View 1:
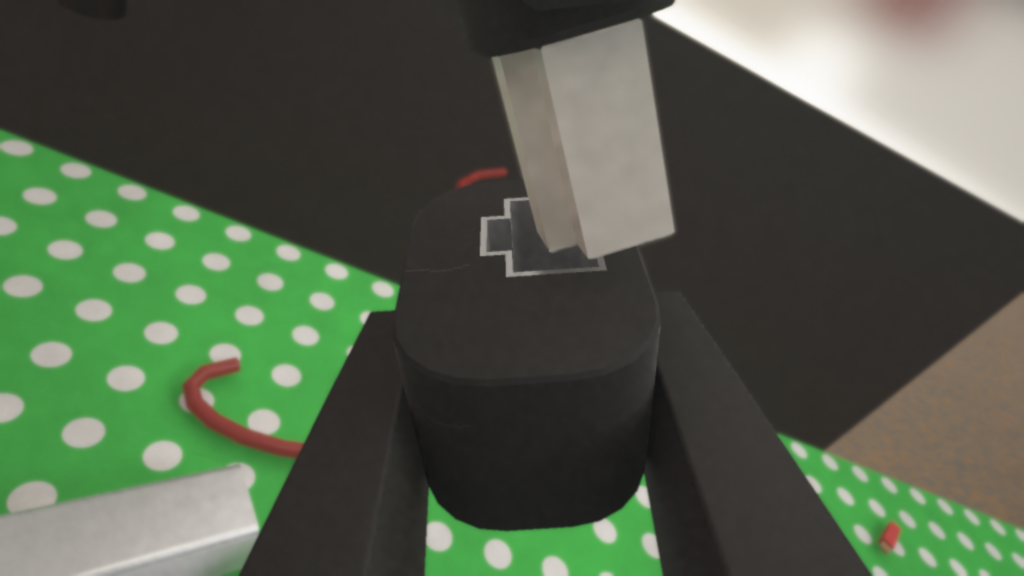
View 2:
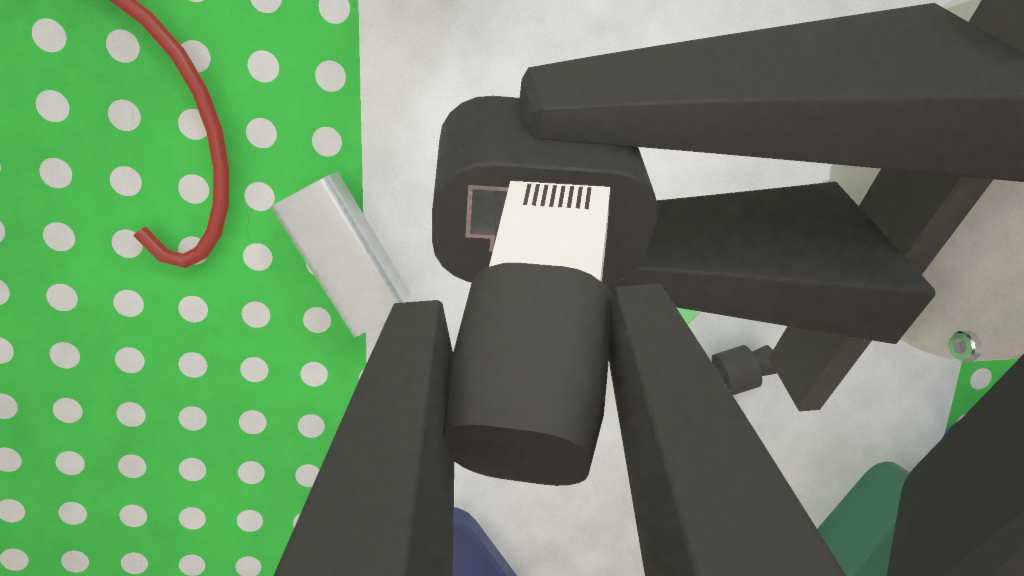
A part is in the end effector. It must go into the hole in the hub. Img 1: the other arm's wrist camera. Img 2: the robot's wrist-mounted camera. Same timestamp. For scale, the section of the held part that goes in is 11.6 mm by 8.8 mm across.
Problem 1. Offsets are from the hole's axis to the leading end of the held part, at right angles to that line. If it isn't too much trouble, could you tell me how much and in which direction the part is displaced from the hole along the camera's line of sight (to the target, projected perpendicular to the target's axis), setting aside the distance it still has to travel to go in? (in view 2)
3.4 mm toward the camera
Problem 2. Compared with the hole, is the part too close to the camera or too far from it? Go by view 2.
Too close
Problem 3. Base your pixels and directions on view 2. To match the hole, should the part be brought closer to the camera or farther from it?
Farther
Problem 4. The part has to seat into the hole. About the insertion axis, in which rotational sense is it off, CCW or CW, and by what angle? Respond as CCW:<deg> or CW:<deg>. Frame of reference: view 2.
CCW:9.4
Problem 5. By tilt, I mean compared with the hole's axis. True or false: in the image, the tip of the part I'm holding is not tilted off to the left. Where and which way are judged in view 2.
True
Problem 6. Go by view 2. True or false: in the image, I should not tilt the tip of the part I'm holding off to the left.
False
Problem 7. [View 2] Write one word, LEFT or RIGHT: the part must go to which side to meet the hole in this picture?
LEFT
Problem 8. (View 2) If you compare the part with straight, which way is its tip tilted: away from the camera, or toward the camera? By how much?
Toward the camera, 8.6 degrees
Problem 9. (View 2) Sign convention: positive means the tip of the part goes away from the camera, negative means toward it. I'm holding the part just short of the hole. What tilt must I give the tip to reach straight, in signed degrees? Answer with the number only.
8.6
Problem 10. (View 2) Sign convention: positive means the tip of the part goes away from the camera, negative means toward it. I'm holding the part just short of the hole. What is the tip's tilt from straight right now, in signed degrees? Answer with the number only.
-8.6
